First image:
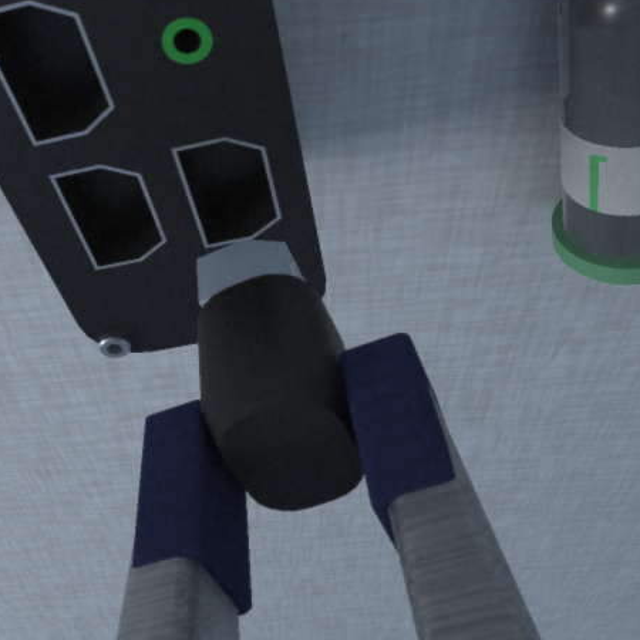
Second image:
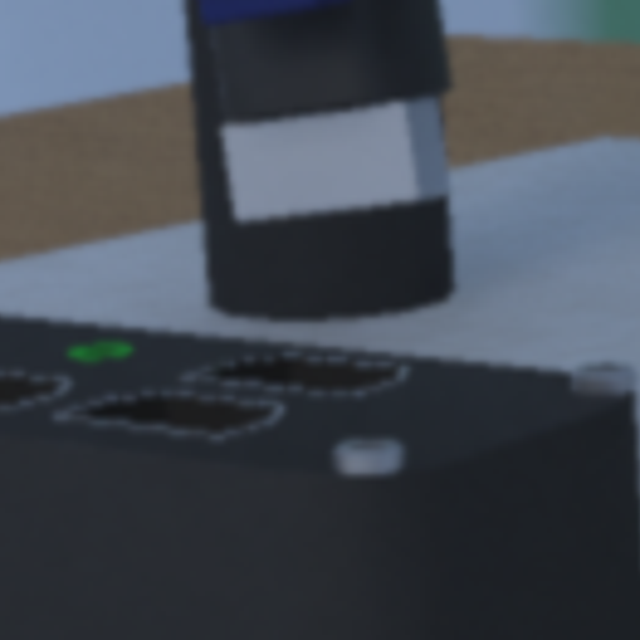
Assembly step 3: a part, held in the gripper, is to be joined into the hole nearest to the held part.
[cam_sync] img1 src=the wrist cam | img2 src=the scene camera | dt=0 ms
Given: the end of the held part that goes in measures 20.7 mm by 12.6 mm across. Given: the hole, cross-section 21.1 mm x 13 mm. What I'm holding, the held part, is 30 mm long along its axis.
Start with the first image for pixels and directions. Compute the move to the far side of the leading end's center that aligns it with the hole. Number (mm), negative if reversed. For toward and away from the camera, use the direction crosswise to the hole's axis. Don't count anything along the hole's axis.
-5.3
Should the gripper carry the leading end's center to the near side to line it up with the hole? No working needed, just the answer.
Yes
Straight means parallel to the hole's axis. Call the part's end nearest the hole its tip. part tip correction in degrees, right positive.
1.5
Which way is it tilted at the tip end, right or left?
left
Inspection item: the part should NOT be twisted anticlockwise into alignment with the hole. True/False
True
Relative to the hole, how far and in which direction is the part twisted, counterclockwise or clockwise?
It's twisted 11.6° counterclockwise.
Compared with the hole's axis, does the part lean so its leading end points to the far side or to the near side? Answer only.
Far side
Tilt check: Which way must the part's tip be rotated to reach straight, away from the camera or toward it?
The tip must be rotated 8.1° toward the camera.
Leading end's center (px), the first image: [264, 291]
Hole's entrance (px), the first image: [231, 192]
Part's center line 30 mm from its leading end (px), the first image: [293, 457]
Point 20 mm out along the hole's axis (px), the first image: [239, 281]
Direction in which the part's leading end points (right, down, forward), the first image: [-0.04, -0.54, 0.84]
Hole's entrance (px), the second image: [306, 373]
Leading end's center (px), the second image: [354, 205]
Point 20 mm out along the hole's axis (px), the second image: [292, 185]
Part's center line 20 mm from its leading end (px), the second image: [324, 14]
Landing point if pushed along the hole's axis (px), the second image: [366, 373]
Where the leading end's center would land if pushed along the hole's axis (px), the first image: [254, 214]
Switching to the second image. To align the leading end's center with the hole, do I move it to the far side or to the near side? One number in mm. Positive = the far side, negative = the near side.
+1.3
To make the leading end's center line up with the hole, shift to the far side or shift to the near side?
Far side
